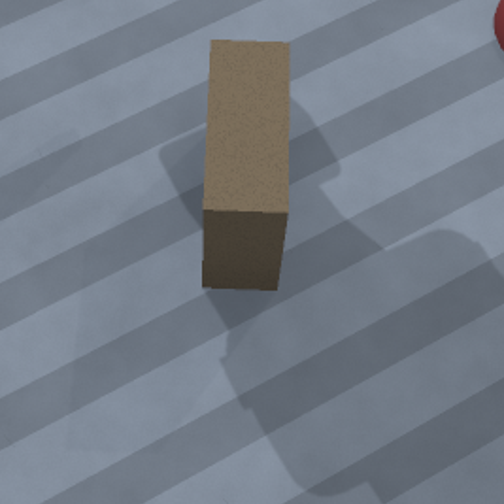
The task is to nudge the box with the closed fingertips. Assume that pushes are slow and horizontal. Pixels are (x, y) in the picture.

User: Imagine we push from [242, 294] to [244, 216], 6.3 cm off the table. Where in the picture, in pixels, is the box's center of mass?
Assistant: [244, 168]

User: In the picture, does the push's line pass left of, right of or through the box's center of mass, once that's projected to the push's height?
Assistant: Through it

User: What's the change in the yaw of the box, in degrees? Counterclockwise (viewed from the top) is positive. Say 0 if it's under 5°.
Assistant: 0
